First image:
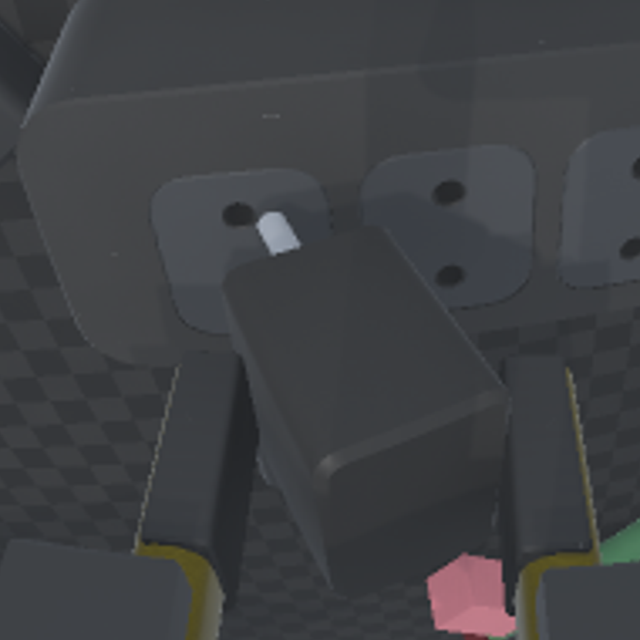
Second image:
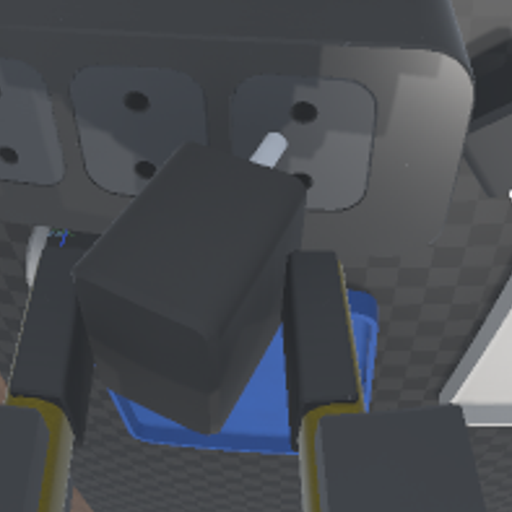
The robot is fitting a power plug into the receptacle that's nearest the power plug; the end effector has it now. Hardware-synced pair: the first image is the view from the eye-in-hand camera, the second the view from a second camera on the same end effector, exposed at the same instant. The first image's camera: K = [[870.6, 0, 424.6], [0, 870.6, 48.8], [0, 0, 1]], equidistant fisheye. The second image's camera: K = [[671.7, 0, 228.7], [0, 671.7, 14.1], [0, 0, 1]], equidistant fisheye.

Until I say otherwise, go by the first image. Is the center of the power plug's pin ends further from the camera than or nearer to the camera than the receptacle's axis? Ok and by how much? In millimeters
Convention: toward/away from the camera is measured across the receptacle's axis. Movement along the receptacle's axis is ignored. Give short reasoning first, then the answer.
The first image: tip at [276, 266], receptacle at [248, 259]
The second image: tip at [275, 175], receptacle at [301, 149]
Let g be the gap along the axis, d the offset away from the first image's camera, and s the offset to the right in the first image
s ≈ 4.6 mm
In the first image it looks 1.0 mm out along the axis: 0.68 g + 0.73 d - 0.02 s = 1.0
In the second image it looks 5.7 mm out along the axis: 0.65 g - 0.75 d - 0.09 s = 5.7
Solving: g = 5.4 mm, d = -3.5 mm
=> 3.5 mm nearer
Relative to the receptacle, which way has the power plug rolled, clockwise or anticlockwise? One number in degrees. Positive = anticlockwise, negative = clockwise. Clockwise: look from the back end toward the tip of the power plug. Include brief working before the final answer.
Across its tip, its midline runs from [264, 269] to [288, 262]
Matched to the receptacle, that would run from [264, 270] to [288, 262]
So it's rolled about 2° clockwise
=> -2
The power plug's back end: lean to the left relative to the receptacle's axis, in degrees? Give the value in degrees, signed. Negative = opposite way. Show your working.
Tip at [276, 266]
50 mm back along its center line: [419, 512]
If it were straight, that would be at [290, 543]
The difference has a component of 131.6 px to the right
At about 8.25 px/mm, that's 131.6 / 8.25 = 16.0 mm
Its back end leans asin(16.0 / 50) = 19° that way, so its tip points to the left
=> -19
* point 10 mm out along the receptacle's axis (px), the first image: [247, 301]
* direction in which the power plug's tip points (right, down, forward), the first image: [-0.46, -0.44, 0.77]
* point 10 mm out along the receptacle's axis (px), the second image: [299, 182]
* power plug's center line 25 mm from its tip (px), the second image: [219, 259]
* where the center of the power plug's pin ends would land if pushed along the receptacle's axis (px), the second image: [277, 157]
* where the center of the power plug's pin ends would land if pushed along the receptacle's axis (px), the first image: [275, 243]
